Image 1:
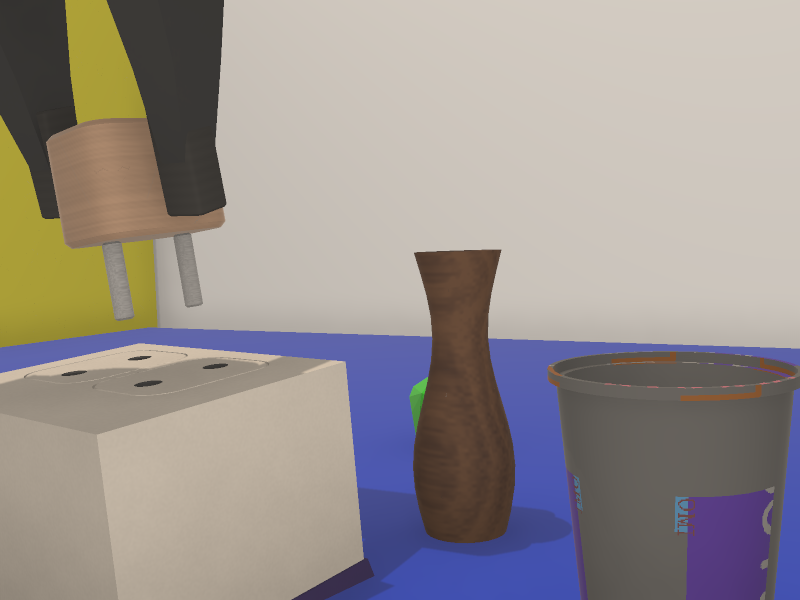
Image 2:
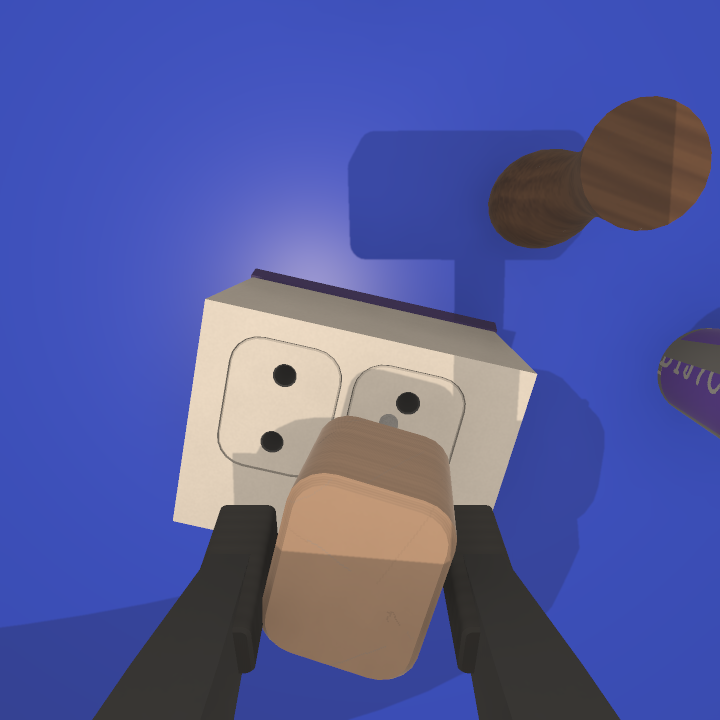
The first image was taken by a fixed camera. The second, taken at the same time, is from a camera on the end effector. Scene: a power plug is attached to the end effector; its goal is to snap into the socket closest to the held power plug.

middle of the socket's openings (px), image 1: (182, 374)
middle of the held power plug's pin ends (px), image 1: (161, 312)
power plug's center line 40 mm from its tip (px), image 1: (131, 144)
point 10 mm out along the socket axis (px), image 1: (178, 332)
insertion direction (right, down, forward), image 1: [0.08, 0.99, 0.12]
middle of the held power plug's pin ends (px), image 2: (378, 458)
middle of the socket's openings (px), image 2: (399, 436)
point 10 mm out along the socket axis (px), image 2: (400, 453)
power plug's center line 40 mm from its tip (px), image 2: (355, 570)
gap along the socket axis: 15 mm
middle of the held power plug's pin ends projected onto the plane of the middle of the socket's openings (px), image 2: (378, 432)
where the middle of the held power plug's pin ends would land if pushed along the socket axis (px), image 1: (168, 373)

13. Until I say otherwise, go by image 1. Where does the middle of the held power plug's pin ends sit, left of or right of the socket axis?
left

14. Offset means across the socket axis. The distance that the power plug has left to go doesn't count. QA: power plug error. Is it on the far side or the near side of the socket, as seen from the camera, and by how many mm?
Far side, 4 mm

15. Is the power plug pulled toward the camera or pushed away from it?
pushed

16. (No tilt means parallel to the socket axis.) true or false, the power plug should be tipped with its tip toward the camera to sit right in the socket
false

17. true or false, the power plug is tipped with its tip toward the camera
true

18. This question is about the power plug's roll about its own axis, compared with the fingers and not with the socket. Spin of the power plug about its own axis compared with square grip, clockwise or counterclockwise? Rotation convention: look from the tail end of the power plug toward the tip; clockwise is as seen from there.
clockwise

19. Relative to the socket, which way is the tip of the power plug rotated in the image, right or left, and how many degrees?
Right, 3 degrees

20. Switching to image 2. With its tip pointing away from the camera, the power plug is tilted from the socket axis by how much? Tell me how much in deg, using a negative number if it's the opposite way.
1
